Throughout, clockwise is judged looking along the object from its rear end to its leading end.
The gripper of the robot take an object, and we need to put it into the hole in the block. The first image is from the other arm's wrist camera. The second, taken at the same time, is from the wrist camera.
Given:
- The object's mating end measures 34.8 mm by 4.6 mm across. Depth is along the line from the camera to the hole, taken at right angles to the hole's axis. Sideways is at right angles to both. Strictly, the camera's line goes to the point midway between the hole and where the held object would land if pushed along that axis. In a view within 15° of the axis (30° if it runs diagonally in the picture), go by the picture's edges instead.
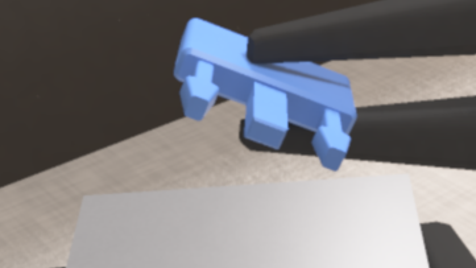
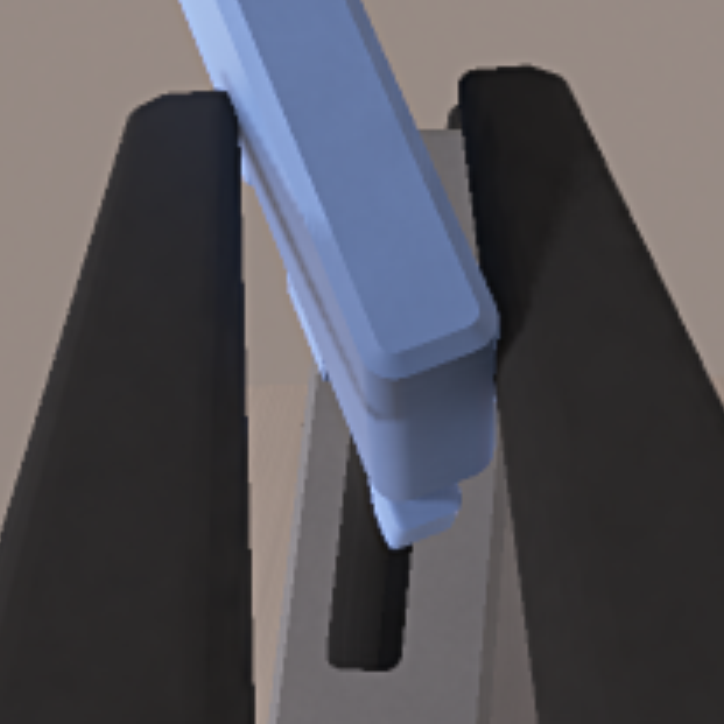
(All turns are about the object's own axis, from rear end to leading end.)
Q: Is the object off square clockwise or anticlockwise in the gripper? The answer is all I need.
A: Anticlockwise
